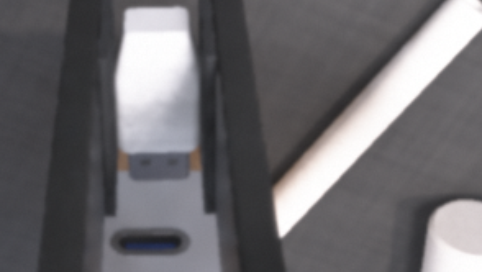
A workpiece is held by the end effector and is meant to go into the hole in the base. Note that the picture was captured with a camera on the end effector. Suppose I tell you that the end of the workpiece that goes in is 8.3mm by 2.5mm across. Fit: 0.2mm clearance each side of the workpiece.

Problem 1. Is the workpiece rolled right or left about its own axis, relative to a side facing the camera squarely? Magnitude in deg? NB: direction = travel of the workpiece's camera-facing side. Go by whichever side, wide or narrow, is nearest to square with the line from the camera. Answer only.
0 degrees
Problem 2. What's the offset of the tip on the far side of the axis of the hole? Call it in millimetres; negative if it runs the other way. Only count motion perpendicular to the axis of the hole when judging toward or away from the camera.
+4
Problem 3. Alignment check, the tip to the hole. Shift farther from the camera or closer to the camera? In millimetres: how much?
4 mm closer
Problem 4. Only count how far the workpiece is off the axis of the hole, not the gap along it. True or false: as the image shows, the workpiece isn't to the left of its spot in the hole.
True
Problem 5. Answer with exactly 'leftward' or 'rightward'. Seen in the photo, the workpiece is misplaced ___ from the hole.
rightward
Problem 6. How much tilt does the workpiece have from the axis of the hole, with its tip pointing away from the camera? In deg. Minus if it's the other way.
-1
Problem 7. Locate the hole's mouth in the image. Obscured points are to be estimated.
[150, 241]
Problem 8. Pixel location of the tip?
[159, 175]
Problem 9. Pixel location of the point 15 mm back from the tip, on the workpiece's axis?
[157, 84]
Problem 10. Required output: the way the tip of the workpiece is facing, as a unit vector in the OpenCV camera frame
[0.00, 0.89, 0.47]
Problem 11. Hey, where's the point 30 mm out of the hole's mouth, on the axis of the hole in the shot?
[153, 60]
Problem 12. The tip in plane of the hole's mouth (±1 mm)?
no
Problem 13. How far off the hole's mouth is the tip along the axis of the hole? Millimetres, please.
9 mm
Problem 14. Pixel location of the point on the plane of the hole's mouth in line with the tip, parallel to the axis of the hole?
[158, 223]
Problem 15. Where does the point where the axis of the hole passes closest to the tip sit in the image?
[151, 193]
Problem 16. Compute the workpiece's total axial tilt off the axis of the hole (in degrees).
2
